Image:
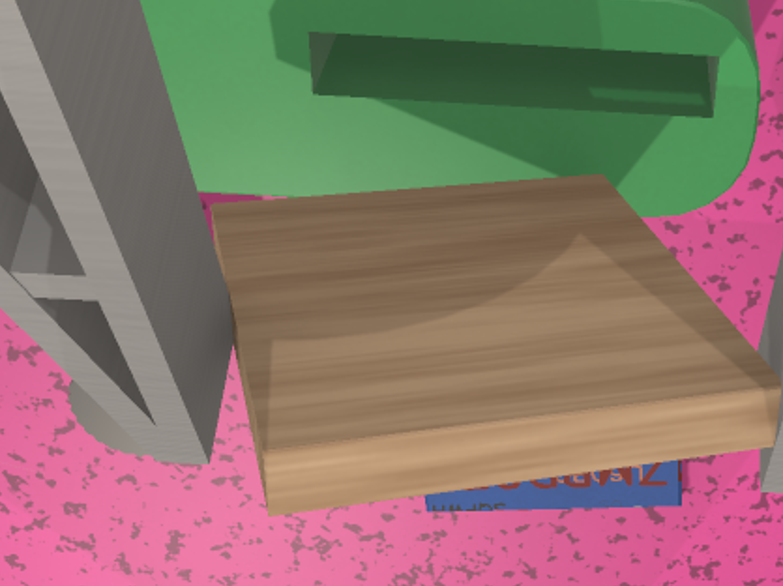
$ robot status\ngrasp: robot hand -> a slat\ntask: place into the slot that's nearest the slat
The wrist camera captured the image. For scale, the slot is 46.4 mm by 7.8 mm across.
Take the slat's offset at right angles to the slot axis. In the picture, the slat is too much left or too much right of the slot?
Too much left
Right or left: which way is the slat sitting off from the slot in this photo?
left
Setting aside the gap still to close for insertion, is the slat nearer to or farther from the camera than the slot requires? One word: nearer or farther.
farther
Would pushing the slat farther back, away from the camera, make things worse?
Yes
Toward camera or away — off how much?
15.5 mm away from the camera.
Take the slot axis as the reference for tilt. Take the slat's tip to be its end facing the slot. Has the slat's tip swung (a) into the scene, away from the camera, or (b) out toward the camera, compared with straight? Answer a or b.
a
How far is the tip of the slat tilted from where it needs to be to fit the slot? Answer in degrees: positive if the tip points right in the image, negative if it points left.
-16°
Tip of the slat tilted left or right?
Left
